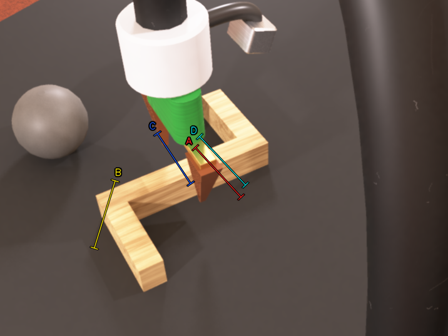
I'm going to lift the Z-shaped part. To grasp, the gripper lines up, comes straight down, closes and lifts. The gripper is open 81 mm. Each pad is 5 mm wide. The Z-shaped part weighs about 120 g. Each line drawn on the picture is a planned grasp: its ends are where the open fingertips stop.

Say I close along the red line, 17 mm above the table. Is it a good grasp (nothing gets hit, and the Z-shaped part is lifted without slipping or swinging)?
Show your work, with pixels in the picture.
Open fingertips: (195, 147) and (241, 197)
Way in: clear.
The fingers overlap it by 12 mm from their tips.
Width at the pads: 22 mm
Once gripped, the pads press on it about 5° from head-on.
Weight: about 120 g
Center of mass: (186, 179), 28 mm horizontally from the middle of where it's gripped
The pads can hold that.
Answer: Yes
